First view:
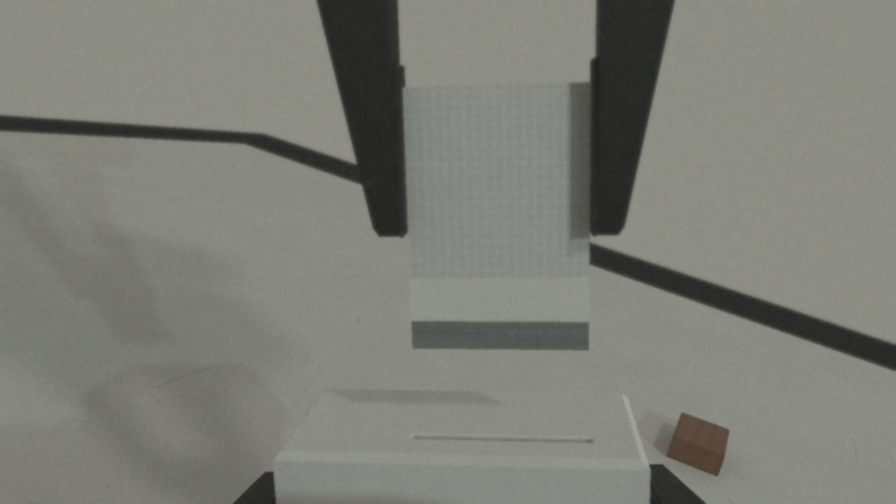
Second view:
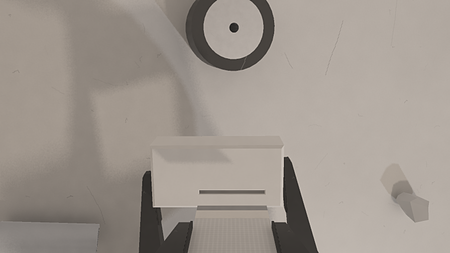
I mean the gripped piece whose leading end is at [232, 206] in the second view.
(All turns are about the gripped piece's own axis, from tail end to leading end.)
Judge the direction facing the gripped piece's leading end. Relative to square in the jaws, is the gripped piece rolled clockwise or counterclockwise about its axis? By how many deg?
0°
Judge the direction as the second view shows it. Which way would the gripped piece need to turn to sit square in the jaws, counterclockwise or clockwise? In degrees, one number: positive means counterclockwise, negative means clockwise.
0
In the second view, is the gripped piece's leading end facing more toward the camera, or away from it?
Away
